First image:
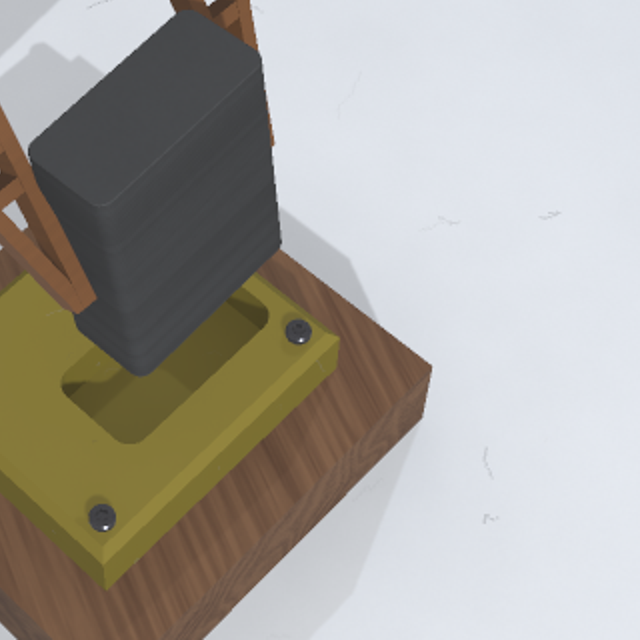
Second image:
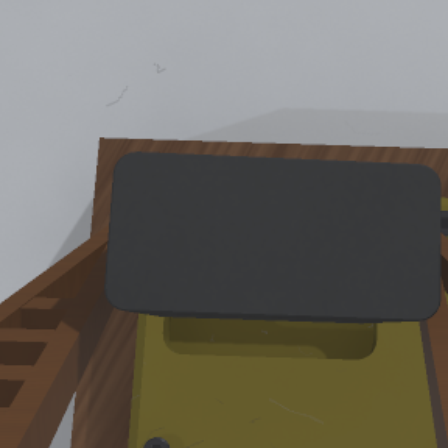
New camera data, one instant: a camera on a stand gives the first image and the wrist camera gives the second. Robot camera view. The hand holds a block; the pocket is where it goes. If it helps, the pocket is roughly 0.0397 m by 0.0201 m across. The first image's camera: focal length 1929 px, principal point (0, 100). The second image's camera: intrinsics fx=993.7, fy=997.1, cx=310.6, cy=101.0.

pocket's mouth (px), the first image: (165, 348)
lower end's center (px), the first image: (179, 282)
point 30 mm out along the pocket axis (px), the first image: (163, 263)
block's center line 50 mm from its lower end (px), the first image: (146, 112)
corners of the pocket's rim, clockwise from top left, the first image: (52, 383), (198, 252), (277, 314), (130, 452)
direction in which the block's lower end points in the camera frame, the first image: [0.17, 0.60, 0.78]
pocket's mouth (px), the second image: (271, 301)
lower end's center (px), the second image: (264, 264)
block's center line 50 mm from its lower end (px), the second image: (276, 237)
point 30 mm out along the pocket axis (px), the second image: (266, 282)
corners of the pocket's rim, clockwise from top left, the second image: (169, 244), (377, 250), (376, 360), (161, 353)
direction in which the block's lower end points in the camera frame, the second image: [-0.07, 0.22, 0.97]
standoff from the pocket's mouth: 26.5 mm
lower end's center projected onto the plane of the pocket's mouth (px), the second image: (268, 283)
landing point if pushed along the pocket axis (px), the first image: (180, 357)
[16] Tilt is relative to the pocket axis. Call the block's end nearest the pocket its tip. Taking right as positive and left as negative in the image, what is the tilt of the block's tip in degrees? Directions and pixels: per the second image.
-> -3°
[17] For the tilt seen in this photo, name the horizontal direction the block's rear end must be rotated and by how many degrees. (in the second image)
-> Left, 3°
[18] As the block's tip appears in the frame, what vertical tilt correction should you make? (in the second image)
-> Tip tilted down
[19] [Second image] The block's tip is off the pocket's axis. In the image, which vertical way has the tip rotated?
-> Up
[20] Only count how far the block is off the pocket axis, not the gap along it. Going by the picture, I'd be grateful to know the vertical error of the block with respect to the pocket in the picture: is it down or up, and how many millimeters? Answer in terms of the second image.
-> Up, 3.2 mm
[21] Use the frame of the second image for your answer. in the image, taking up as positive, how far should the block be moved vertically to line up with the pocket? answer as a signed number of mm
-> -3.2 mm
